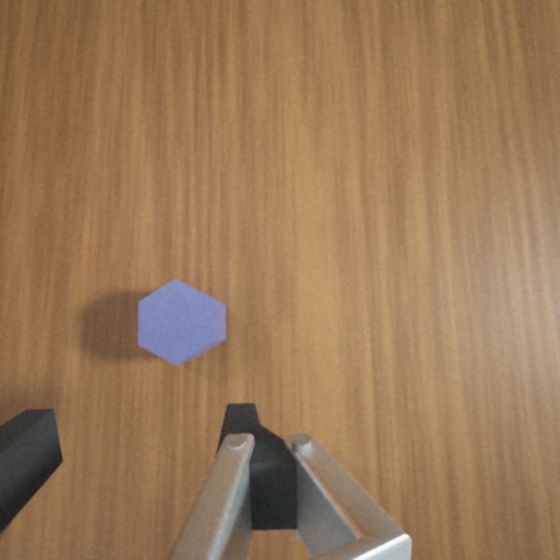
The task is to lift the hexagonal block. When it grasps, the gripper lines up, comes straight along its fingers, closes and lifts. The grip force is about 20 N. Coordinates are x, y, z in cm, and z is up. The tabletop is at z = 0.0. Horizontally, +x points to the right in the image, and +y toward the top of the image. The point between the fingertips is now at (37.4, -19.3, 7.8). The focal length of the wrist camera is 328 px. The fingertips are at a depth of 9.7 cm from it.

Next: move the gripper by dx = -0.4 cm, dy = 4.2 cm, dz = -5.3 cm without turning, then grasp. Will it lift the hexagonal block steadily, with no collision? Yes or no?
Yes
